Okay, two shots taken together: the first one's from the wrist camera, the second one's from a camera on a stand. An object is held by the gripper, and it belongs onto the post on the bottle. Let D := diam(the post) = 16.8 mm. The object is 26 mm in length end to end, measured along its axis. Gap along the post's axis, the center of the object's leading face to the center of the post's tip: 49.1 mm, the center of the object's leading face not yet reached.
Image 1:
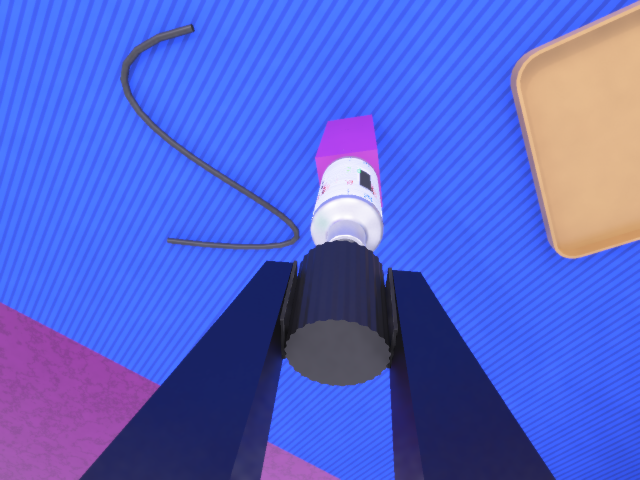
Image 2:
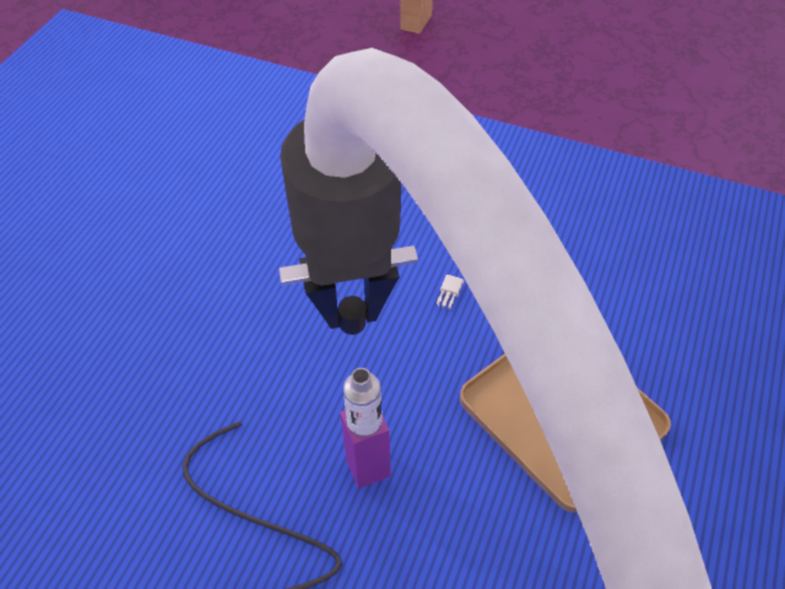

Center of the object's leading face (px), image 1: (340, 274)
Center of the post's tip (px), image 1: (345, 253)
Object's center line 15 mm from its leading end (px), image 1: (338, 315)
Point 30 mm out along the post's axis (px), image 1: (342, 297)
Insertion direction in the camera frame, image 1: [0.10, -0.48, 0.87]
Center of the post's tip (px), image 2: (360, 375)
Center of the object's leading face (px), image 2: (352, 322)
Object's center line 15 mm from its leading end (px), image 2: (352, 314)
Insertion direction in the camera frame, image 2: [0.01, 0.60, 0.80]
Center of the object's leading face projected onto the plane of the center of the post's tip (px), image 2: (355, 354)
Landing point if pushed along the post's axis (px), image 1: (346, 202)
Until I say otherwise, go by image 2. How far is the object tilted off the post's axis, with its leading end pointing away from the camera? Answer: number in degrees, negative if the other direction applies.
8
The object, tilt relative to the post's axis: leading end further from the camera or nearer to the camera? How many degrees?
8° further
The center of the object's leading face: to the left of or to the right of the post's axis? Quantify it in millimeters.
3.4 mm left
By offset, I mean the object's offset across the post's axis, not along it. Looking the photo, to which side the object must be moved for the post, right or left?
Right
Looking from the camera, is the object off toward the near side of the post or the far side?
Far side
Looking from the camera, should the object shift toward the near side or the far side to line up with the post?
Near side
